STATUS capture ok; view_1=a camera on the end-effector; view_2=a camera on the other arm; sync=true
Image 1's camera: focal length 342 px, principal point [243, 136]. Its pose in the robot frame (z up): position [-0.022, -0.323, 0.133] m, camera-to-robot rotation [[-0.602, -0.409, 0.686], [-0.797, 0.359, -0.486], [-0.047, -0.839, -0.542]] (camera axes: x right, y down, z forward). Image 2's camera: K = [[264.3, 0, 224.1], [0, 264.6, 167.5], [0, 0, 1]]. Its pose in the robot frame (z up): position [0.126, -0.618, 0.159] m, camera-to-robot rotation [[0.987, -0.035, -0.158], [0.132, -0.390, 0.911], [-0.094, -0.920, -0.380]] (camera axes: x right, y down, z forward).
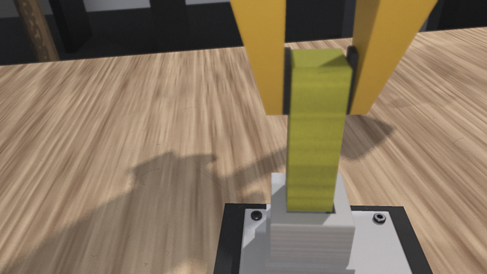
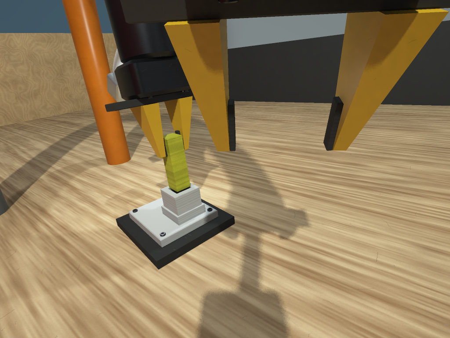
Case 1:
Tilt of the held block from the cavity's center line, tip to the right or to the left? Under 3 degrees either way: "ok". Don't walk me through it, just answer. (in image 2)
ok
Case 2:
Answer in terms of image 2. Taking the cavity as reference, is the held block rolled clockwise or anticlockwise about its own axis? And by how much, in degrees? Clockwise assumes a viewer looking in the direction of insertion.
anticlockwise, 0.1 degrees
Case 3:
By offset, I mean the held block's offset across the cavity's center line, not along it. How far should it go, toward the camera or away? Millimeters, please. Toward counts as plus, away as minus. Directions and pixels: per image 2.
+1 mm
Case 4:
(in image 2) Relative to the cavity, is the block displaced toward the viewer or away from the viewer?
Away from the viewer
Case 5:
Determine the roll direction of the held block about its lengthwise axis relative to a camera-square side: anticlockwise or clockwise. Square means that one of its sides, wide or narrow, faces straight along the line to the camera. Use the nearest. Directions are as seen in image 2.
anticlockwise
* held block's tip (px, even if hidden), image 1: [307, 197]
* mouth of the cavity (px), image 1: [308, 196]
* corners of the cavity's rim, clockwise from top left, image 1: [285, 181], [329, 181], [336, 213], [286, 212]
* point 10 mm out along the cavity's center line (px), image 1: [310, 175]
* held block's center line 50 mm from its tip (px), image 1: [318, 66]
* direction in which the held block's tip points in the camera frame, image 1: [0.04, 0.83, 0.55]
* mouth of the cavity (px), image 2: [179, 188]
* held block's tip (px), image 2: [179, 187]
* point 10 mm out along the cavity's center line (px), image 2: [178, 178]
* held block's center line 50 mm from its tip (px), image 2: [170, 138]
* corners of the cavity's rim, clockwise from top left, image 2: [167, 188], [182, 182], [191, 187], [176, 193]
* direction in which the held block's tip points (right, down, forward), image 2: [0.10, 0.92, 0.38]
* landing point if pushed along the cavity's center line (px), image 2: [179, 187]
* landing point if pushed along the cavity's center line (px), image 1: [307, 197]
